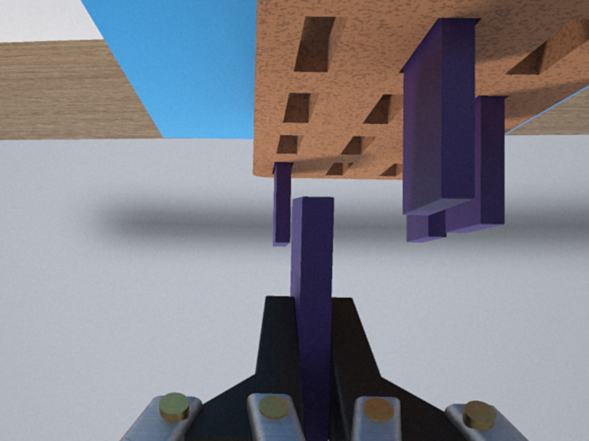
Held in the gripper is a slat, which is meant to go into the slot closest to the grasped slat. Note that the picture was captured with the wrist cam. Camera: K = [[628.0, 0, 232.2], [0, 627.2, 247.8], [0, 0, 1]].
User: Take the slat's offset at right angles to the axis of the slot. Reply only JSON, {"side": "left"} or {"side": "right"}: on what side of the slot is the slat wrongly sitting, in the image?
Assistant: {"side": "left"}
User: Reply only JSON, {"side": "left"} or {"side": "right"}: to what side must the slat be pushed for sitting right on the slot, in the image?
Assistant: {"side": "right"}
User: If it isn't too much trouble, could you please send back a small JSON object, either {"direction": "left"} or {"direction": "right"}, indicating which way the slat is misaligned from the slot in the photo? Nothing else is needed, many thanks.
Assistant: {"direction": "left"}
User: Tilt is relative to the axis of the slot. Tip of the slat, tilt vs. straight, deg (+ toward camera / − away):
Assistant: 6°
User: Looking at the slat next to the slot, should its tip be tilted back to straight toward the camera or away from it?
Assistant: Its tip should be tilted back away from the camera.
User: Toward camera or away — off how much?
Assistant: 4.0 mm away from the camera.
